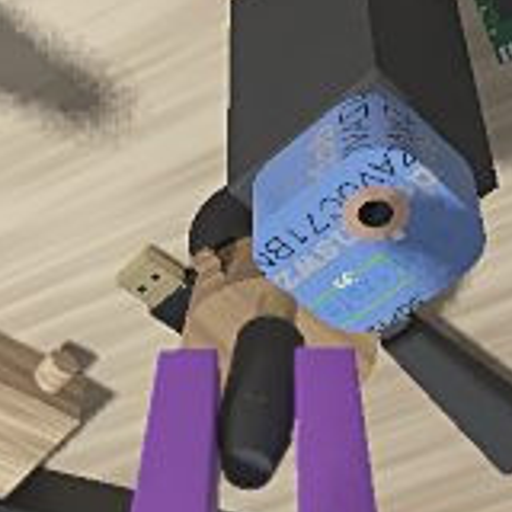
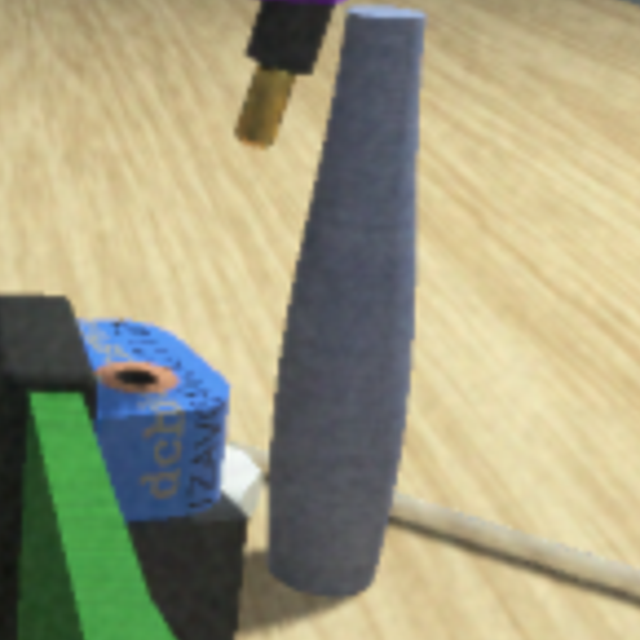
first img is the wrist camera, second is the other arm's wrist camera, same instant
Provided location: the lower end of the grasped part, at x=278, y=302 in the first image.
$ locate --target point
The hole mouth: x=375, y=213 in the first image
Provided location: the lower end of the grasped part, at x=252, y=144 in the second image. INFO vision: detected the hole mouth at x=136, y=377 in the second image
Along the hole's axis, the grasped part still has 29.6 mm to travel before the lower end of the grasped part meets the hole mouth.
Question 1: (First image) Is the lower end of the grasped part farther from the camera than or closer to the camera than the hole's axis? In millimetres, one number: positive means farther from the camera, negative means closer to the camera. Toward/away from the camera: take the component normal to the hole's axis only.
-9.1
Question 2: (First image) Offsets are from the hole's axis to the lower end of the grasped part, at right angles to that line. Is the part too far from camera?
No
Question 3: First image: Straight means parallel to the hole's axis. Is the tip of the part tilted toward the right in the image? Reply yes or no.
yes
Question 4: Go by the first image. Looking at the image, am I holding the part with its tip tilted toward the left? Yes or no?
No
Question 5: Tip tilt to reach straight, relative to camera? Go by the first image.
12° toward the camera.
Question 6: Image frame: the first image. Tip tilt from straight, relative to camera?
12° away from the camera.
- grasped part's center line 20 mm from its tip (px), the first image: x=263, y=384
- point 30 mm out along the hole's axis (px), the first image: x=389, y=344
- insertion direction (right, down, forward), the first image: [-0.04, -0.73, 0.68]
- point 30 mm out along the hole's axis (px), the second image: x=152, y=156
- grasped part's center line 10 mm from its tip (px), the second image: x=275, y=72
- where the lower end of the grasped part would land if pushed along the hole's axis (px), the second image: x=232, y=351
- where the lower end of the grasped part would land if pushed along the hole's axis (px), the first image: x=275, y=174
